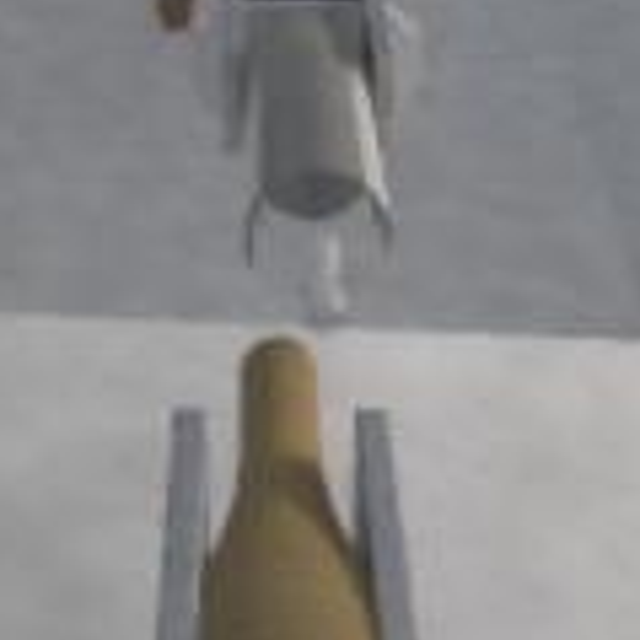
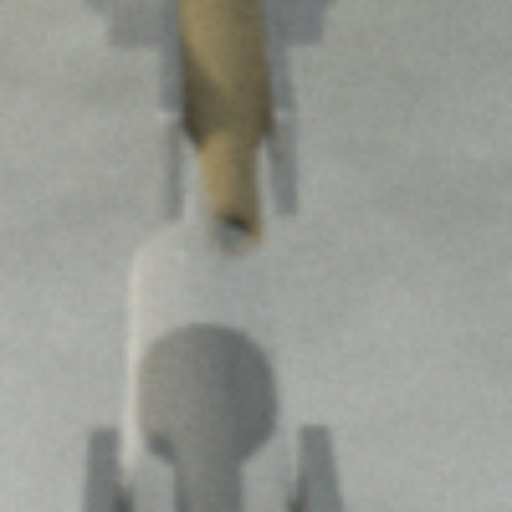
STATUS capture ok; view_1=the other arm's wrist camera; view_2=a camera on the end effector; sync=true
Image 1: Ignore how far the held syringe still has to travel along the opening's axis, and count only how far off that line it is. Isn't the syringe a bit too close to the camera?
Yes
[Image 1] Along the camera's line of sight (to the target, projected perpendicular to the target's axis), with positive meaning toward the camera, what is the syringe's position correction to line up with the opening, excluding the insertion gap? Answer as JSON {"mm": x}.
{"mm": -5.4}
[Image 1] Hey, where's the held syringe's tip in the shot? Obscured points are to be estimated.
(324, 320)
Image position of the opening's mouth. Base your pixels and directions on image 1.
(278, 370)
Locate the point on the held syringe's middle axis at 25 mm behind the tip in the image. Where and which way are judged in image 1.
(315, 218)
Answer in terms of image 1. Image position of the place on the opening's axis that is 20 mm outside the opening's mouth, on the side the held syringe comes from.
(275, 283)
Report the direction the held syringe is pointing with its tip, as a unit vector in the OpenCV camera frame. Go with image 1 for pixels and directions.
[0.00, 0.29, -0.96]
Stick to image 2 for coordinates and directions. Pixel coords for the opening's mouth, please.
(234, 233)
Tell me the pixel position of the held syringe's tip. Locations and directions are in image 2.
(198, 201)
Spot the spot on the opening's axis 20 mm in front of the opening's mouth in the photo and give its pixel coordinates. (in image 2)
(240, 314)
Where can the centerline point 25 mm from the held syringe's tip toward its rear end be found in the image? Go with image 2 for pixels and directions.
(202, 303)
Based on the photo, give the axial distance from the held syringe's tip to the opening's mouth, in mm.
0.8
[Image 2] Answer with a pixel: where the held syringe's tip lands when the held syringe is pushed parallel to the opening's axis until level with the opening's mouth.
(198, 198)
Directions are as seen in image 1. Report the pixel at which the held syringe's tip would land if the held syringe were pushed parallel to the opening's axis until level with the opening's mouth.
(324, 324)
